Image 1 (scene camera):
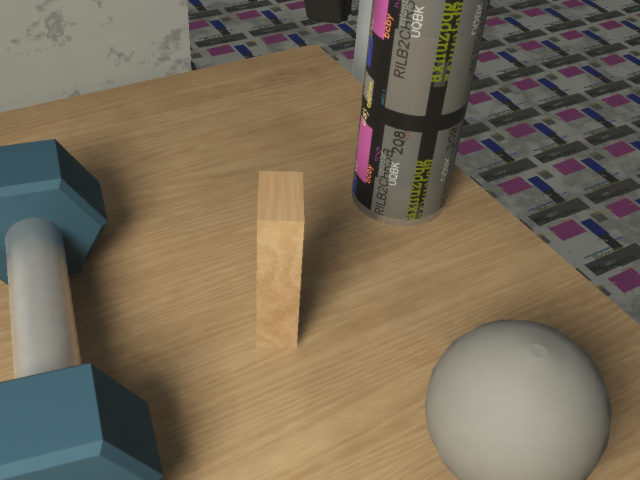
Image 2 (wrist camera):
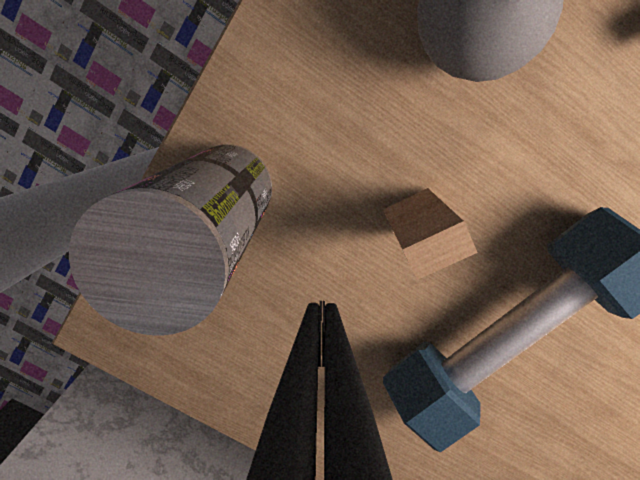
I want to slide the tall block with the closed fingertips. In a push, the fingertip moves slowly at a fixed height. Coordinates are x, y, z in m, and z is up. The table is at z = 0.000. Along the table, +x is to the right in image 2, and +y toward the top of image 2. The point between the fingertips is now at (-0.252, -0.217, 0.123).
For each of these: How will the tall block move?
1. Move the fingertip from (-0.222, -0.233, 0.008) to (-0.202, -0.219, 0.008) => It slides, and turns counterclockwise by about 20° (seen from above).
